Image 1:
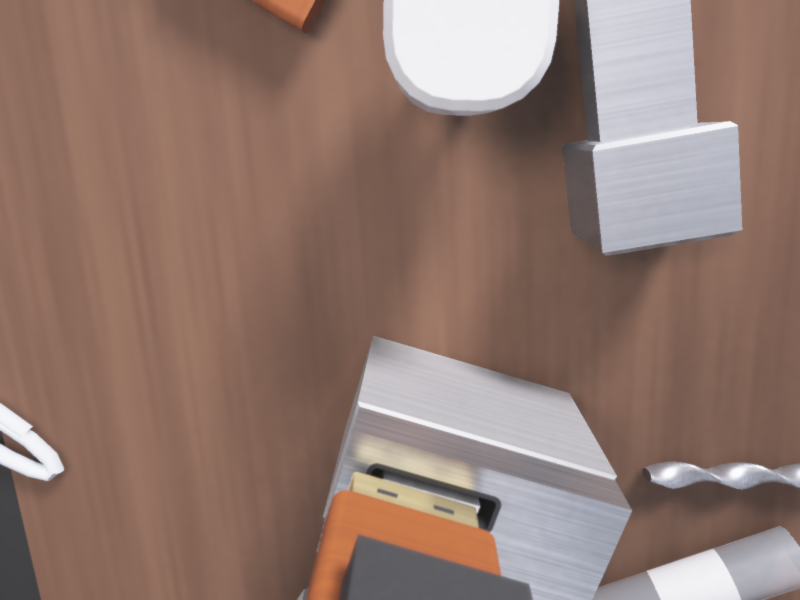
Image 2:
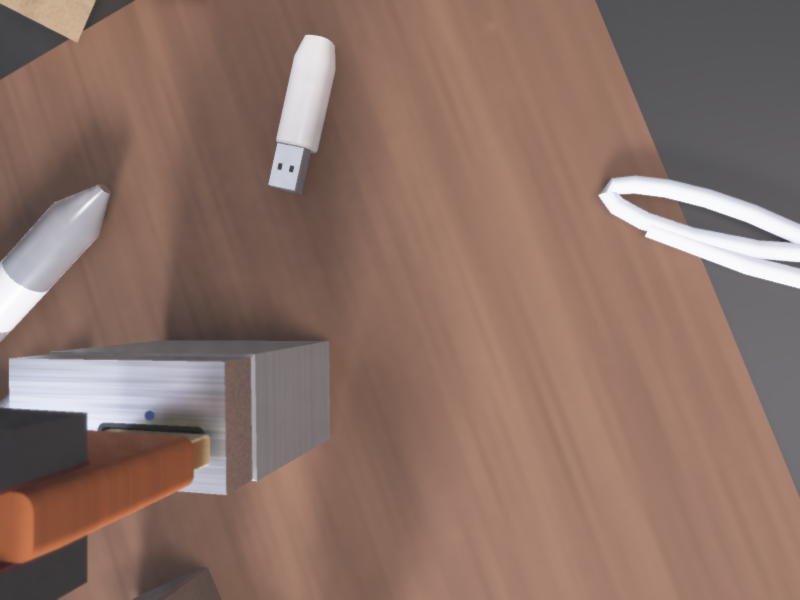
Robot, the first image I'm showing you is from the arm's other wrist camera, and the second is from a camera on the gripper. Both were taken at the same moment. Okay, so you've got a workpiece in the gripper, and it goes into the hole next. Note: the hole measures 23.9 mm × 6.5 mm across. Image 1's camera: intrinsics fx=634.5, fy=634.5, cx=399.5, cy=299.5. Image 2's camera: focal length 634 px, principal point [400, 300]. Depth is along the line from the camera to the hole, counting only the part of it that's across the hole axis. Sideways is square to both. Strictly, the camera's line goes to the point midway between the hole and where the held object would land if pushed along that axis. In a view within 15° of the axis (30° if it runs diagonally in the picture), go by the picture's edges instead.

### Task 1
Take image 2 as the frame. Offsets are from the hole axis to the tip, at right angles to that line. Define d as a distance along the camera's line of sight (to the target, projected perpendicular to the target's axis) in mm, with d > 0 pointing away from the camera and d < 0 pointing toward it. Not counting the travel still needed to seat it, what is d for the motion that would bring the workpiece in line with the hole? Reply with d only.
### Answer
3.6

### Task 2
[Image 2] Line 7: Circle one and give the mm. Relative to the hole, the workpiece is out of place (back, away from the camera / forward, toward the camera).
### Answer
Forward, toward the camera, 3.6 mm
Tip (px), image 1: [410, 502]
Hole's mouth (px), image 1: [430, 499]
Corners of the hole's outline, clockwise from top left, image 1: [373, 466], [497, 501], [486, 531], [363, 496]
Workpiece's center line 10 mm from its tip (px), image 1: [409, 536]
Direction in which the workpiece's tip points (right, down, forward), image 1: [0.03, -0.26, 0.97]
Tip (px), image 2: [158, 446]
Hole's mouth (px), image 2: [150, 444]
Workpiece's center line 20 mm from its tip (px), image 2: [84, 472]
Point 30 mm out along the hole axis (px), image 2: [28, 487]
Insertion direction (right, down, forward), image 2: [0.27, 0.00, 0.96]
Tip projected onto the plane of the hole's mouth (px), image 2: [165, 443]
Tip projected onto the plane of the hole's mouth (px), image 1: [411, 495]
